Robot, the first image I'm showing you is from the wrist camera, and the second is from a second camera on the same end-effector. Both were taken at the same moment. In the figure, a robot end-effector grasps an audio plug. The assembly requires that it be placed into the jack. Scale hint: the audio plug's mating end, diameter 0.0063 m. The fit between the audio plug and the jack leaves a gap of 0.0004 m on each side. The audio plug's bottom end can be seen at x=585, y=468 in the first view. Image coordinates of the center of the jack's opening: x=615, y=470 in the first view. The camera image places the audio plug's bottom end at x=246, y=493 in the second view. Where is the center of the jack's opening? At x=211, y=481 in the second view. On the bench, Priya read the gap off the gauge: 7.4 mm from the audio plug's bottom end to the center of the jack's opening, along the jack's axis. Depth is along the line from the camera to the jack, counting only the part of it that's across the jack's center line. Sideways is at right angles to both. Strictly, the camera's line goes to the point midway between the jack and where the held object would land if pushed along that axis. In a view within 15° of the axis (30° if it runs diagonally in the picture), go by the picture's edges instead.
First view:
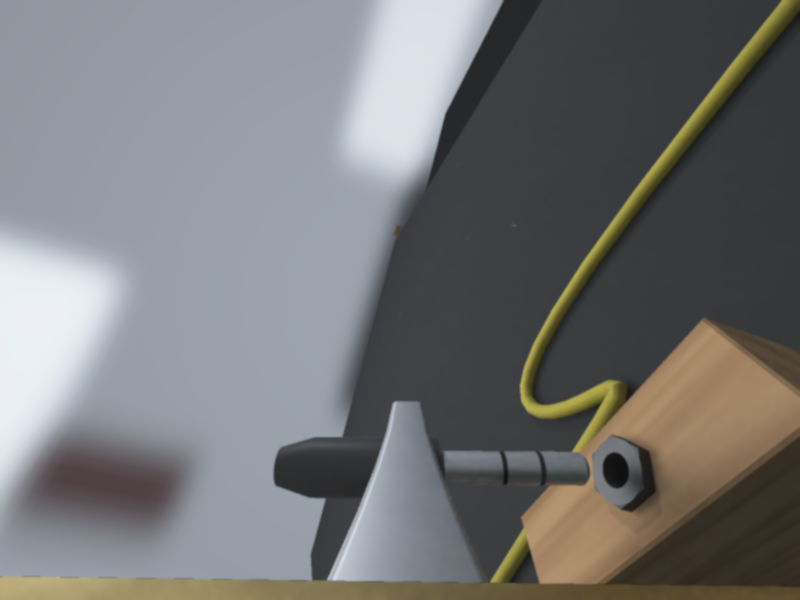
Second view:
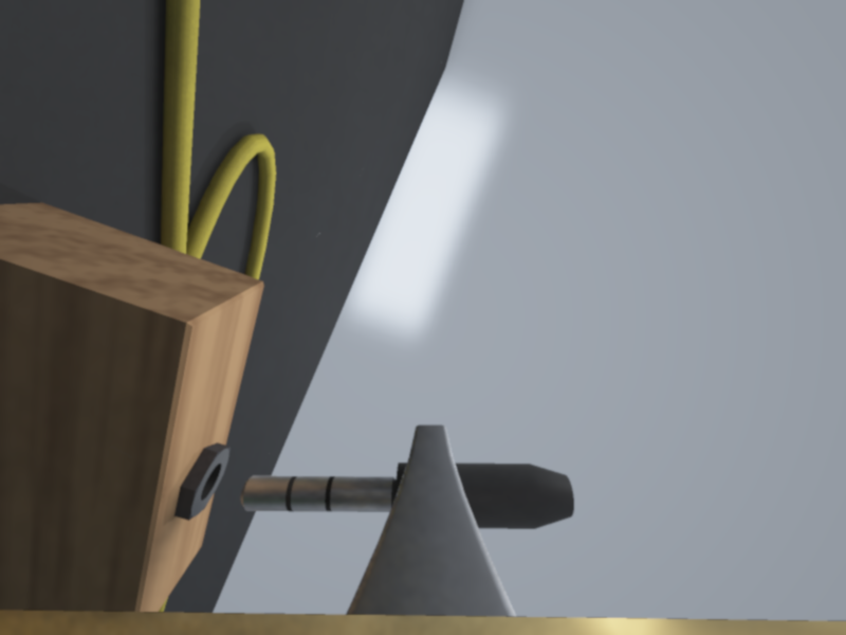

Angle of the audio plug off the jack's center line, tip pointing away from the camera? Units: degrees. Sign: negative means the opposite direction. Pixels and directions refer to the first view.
-16

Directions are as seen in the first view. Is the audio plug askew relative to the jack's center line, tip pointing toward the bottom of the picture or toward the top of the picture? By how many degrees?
13 degrees up

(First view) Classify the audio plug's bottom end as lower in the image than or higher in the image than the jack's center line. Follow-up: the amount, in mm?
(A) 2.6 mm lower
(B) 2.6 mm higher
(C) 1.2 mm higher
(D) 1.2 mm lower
D

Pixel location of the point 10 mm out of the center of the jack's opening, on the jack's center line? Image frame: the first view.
x=574, y=459

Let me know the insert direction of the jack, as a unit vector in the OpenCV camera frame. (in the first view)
[0.94, 0.29, 0.18]

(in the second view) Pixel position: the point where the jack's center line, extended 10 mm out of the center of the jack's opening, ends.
x=260, y=496

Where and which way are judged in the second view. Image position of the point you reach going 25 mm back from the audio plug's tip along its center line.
x=372, y=494

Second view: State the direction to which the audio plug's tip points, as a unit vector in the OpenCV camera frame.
[-1.00, 0.00, 0.02]

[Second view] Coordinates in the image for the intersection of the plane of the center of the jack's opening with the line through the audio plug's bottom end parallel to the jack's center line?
x=209, y=481

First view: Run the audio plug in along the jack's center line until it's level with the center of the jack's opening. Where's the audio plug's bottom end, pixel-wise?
x=615, y=476

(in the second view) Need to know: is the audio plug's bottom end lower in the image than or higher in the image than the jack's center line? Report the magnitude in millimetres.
0.1 mm lower
